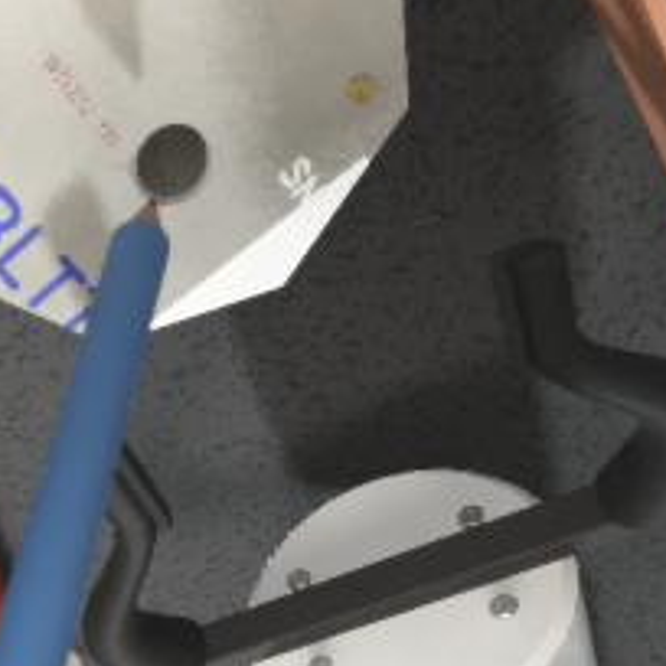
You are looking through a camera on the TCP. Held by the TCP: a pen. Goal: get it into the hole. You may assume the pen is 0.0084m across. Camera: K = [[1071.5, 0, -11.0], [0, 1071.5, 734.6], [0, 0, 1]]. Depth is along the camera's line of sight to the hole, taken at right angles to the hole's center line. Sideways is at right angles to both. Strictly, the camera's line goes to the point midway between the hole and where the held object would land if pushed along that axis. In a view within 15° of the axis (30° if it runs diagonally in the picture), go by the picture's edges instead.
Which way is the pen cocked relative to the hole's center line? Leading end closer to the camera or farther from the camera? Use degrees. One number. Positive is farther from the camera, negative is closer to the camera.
-1
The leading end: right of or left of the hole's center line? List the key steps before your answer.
Leading end at (152, 200), hole at (172, 164)
Gap along the axis ≈ 11.9 mm
Pushed straight in, it lands at (144, 164)
Its miss has a component of 27.7 px left
Scale that way ≈ 6.85 px/mm
Offset = 27.7 / 6.85 = 4.0 mm
Answer: Left
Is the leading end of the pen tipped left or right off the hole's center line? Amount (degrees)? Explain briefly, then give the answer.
Leading end at (152, 200)
50 mm back along its center line: (89, 433)
If it were straight, that would be at (198, 402)
The difference has a component of 115.2 px left
At about 8.56 px/mm, that's 115.2 / 8.56 = 13.5 mm
Its tail end leans asin(13.5 / 50) = 16° that way, so its leading end points right
Answer: Right, 16°
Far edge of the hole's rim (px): (180, 197)
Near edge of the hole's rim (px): (164, 128)
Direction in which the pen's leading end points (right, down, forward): [0.23, -0.82, 0.51]
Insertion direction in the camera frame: [-0.01, -0.78, 0.62]
